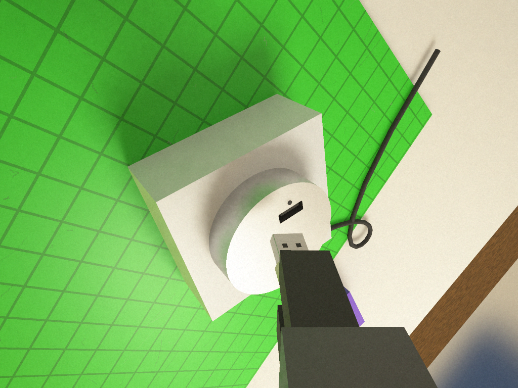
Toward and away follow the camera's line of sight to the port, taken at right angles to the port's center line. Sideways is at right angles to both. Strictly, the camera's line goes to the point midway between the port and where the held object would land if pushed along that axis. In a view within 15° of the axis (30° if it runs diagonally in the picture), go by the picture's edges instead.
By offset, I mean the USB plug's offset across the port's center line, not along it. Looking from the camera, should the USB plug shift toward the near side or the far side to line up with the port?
Far side

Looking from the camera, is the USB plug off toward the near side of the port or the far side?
Near side

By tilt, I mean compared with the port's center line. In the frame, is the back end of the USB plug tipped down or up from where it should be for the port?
down

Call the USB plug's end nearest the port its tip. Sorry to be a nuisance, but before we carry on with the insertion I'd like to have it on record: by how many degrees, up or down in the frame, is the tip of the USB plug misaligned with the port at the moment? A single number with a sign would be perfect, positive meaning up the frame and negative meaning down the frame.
+25°

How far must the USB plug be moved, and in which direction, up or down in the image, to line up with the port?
8.8 mm up

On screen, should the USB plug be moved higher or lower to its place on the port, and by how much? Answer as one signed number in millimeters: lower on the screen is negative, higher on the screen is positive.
+8.8 mm

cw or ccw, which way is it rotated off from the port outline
cw
